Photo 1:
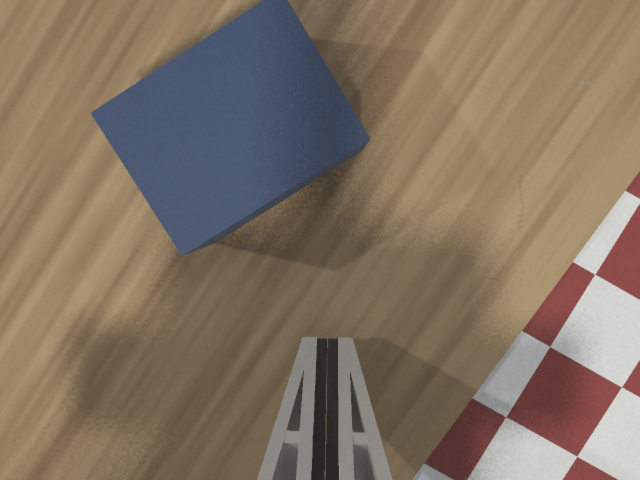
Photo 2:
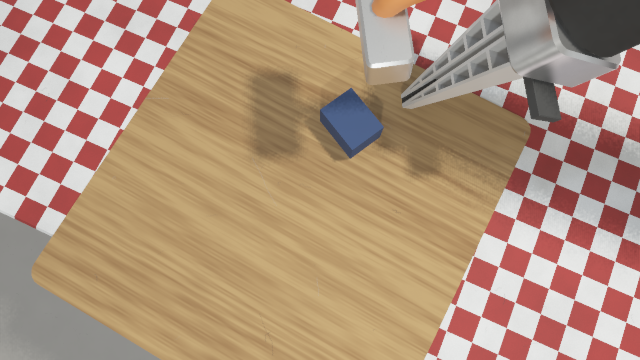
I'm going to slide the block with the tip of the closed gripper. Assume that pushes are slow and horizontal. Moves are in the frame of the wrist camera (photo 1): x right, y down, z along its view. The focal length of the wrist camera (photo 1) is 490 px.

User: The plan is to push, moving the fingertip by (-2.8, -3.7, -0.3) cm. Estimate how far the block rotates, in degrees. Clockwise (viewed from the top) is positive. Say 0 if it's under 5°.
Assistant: 32

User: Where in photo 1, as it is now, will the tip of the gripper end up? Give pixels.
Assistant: (199, 187)
